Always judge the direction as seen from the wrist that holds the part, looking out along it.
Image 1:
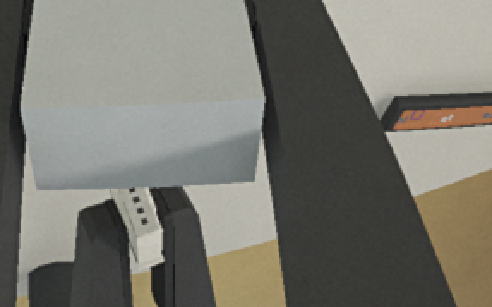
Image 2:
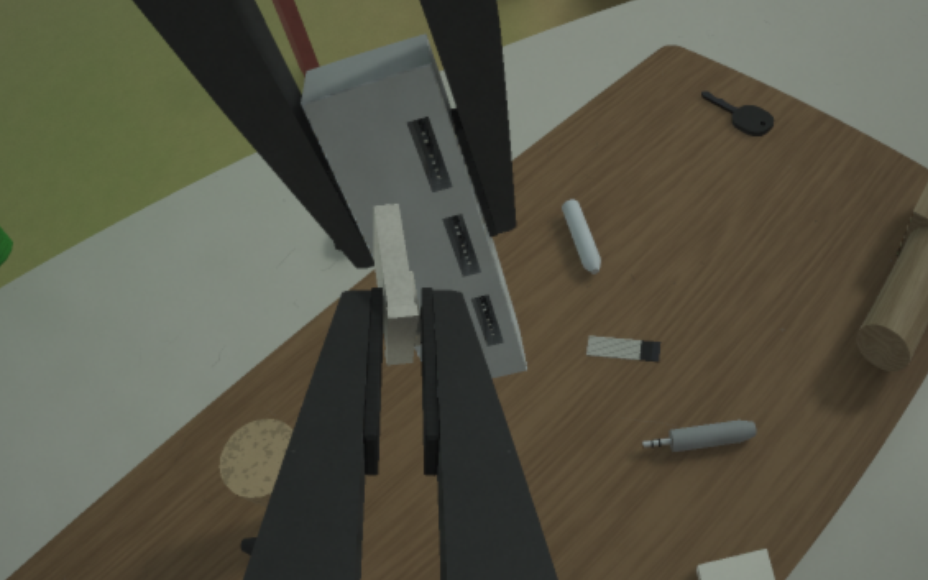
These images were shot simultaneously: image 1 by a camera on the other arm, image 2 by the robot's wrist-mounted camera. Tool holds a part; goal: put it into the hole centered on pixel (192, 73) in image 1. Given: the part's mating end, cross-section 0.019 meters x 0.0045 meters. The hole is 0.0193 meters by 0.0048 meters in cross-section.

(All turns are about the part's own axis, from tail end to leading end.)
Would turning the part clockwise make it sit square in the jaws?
No

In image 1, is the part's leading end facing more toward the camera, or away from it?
Toward

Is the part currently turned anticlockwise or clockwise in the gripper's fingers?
Clockwise

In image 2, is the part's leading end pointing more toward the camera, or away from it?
Away
